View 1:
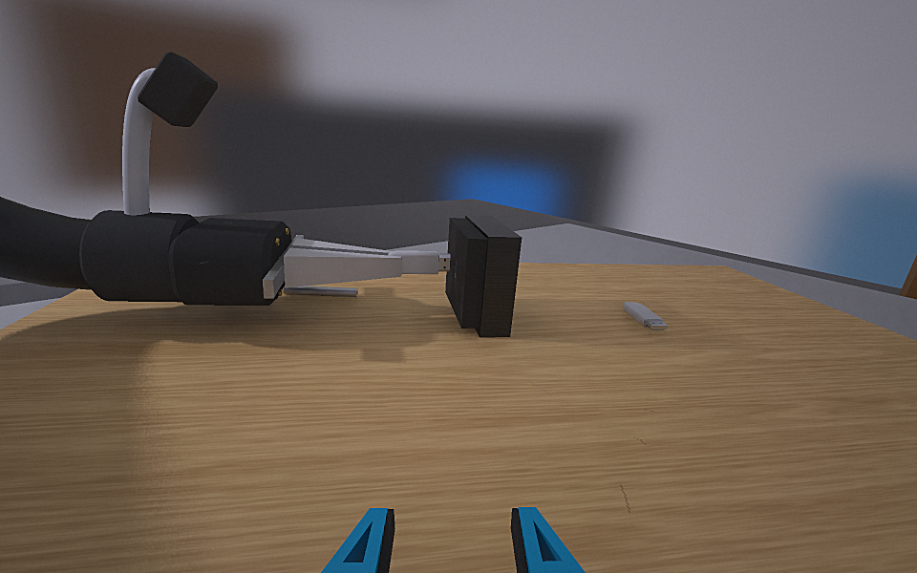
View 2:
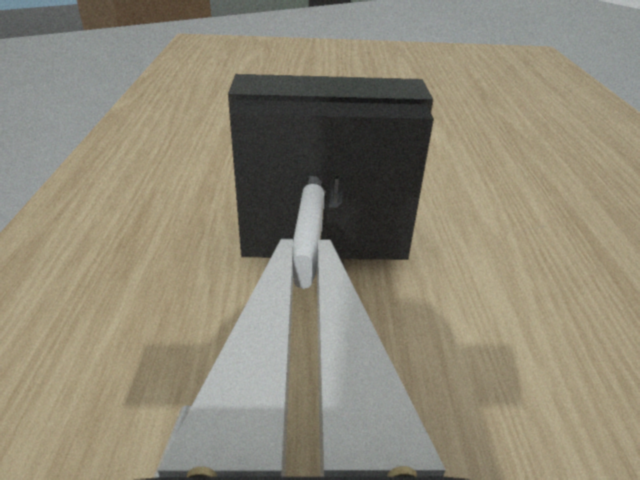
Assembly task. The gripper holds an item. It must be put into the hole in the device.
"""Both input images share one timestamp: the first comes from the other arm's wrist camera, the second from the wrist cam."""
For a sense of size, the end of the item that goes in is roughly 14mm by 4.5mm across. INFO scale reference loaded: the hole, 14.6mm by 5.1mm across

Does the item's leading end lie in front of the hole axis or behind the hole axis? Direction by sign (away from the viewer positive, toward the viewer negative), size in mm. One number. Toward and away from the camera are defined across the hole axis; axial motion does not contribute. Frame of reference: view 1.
+7.5
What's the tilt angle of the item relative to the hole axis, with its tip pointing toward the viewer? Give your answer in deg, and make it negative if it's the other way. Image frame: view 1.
+5
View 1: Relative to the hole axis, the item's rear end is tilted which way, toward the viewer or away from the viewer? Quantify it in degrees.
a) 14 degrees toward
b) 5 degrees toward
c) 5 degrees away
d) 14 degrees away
c
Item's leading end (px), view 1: (450, 263)
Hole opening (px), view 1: (455, 268)
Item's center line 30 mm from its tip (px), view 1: (411, 262)
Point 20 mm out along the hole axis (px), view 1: (429, 268)
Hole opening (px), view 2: (336, 192)
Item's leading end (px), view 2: (315, 191)
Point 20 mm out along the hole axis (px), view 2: (338, 220)
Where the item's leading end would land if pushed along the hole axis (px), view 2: (315, 187)
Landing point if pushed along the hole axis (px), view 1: (454, 263)
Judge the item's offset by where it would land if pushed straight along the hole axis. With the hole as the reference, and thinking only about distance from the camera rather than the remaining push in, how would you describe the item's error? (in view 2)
Closer to the camera than the target
